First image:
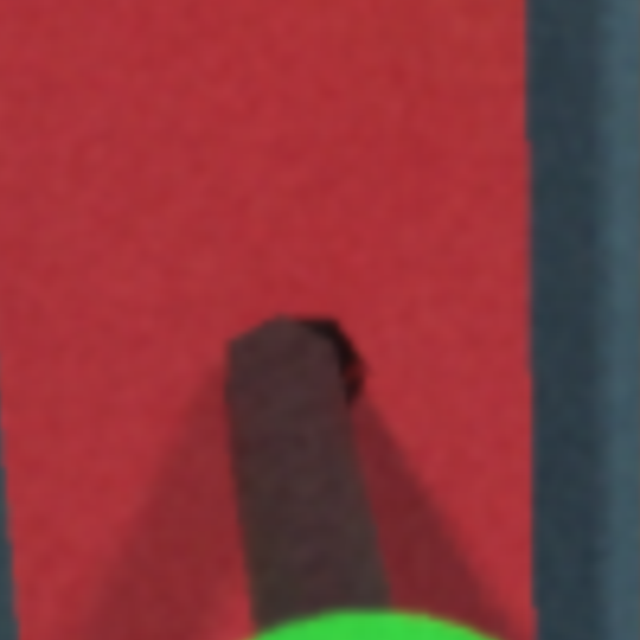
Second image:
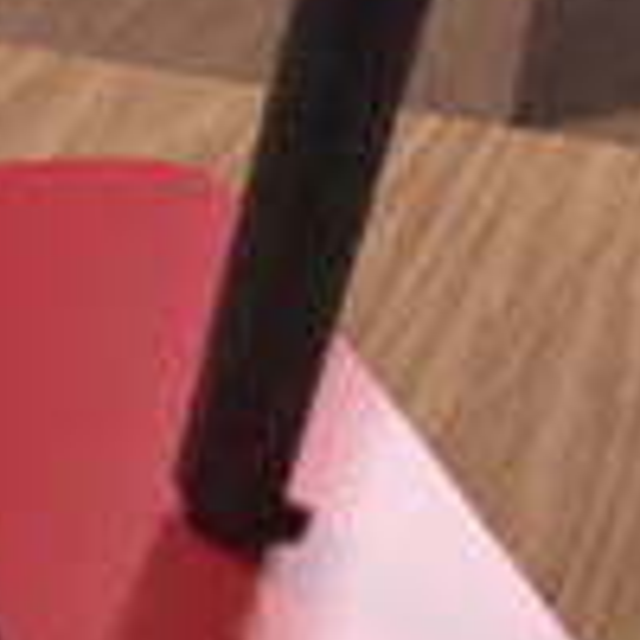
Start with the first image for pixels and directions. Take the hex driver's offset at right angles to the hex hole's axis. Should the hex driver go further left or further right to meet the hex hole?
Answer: right

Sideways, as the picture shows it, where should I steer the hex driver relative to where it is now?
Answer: Further right

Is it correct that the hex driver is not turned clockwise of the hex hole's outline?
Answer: Yes

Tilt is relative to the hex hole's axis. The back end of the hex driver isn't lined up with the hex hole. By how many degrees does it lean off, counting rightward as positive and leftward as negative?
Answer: +7°

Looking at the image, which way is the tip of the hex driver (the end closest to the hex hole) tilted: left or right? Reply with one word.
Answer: left

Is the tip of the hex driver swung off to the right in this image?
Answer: No.
